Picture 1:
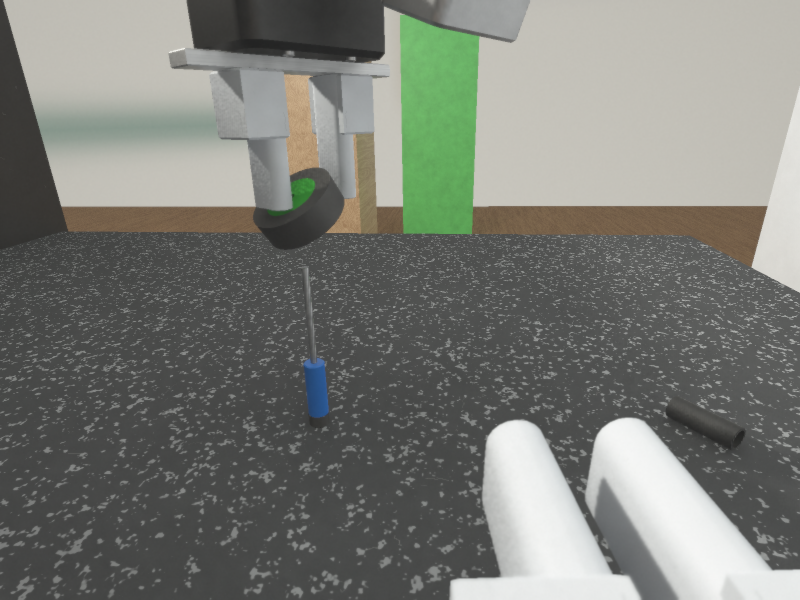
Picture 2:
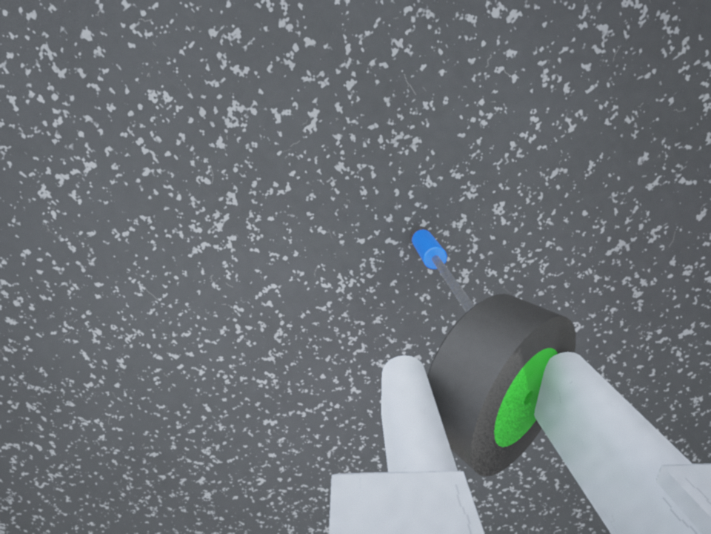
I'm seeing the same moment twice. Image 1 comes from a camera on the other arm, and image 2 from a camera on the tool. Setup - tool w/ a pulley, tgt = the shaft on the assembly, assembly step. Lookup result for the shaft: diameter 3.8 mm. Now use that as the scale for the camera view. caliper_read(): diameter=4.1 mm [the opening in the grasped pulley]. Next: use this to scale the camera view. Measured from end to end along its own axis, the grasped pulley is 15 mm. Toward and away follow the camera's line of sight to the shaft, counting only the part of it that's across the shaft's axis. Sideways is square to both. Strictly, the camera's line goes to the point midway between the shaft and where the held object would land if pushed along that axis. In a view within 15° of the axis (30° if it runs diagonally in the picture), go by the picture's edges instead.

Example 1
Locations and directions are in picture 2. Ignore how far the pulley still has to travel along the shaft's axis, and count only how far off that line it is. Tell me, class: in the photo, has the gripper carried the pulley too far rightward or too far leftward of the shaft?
It has carried it too far leftward.
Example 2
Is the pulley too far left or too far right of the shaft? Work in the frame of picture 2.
left
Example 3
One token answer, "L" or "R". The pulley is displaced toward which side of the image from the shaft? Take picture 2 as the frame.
L
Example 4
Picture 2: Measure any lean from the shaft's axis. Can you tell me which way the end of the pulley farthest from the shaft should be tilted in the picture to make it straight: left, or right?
Left
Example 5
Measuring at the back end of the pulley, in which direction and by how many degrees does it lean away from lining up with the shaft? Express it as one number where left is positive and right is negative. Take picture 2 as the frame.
-28°
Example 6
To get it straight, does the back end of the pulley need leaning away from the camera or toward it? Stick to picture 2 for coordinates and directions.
Toward the camera
